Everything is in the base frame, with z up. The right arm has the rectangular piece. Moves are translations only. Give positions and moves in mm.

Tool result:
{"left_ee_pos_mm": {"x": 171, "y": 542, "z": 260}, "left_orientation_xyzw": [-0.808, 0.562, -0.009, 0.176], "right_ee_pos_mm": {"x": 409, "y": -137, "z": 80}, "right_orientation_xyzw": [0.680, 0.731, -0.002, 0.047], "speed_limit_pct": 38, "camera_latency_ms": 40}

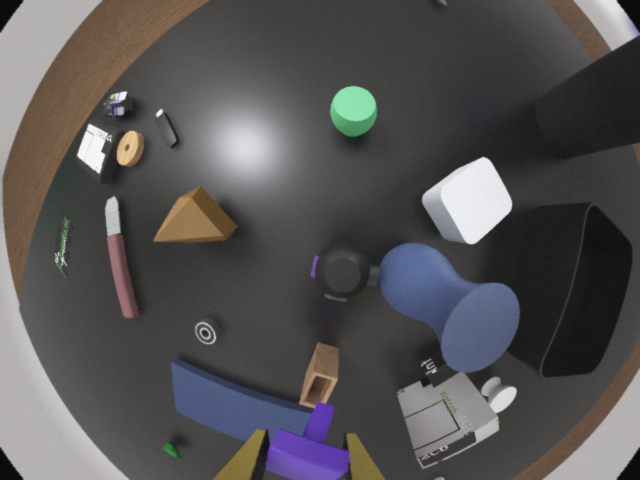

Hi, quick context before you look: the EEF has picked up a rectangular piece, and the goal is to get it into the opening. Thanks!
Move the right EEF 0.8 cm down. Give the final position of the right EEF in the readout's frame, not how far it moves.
{"x": 409, "y": -137, "z": 72}

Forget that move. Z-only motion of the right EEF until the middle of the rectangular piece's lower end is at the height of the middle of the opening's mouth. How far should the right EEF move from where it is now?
{"x": 0, "y": 0, "z": -21}
